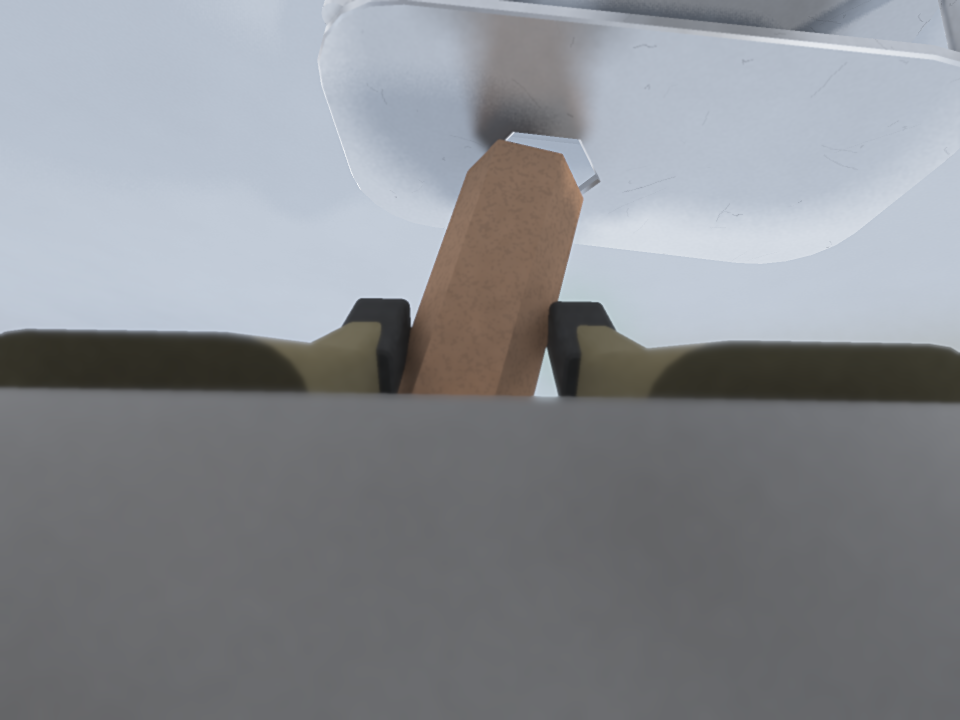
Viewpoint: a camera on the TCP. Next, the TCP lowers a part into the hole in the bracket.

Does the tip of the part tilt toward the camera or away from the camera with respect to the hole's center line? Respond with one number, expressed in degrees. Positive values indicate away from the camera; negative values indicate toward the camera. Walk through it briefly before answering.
If it were straight, the part would be seen about 52° from end-on
It's seen about 50° from end-on
Its rear end leans 52 - 50 = 2° toward the camera, so its tip points away from the camera
=> 2
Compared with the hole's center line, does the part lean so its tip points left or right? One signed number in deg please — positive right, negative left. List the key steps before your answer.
Tip at (526, 180)
30 mm back along its center line: (484, 316)
If it were straight, that would be at (509, 323)
The difference has a component of 24.7 px left
At about 5.8 px/mm, that's 24.7 / 5.8 = 4.3 mm
Its rear end leans asin(4.3 / 30) = 8° that way, so its tip points right
=> 8
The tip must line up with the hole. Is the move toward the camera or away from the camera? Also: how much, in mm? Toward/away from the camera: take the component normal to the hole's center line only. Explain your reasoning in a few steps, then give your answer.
Tip at (526, 180), hole at (539, 174)
Gap along the axis ≈ 4.8 mm
Pushed straight in, it lands at (528, 159)
Its miss has a component of 13.7 px toward the camera
Scale that way ≈ 3.45 px/mm
Offset = 13.7 / 3.45 = 4.0 mm
=> 4.0 mm away
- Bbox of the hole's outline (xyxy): [485, 135, 595, 207]
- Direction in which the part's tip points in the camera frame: [0.27, -0.90, 0.34]
